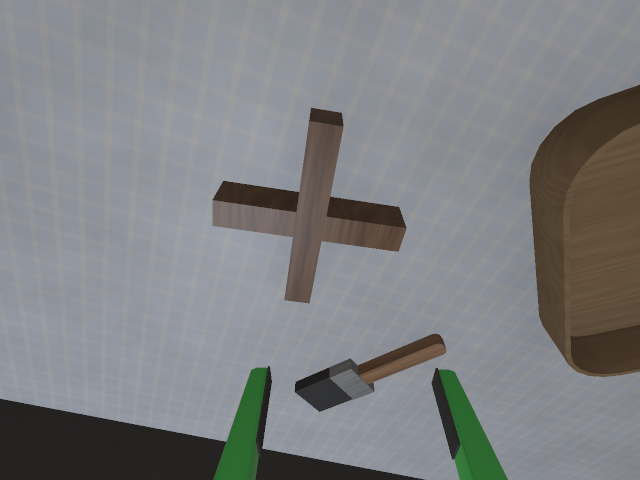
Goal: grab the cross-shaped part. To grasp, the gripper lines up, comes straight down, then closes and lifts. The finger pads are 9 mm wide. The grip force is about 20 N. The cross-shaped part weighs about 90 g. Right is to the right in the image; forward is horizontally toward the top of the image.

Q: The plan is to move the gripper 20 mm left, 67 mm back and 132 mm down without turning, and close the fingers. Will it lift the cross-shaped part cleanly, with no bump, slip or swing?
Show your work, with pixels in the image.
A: Open fingertips: (273, 281) and (351, 281)
Their height above the table: 21 mm
Way in: clear.
The fingers overlap it by 9 mm from their tips.
Width at the pads: 20 mm
Once gripped, the pads press on it head-on.
Weight: about 90 g
Center of mass: (310, 216), 57 mm horizontally from the middle of where it's gripped
The pads can hold that.
Answer: Yes.
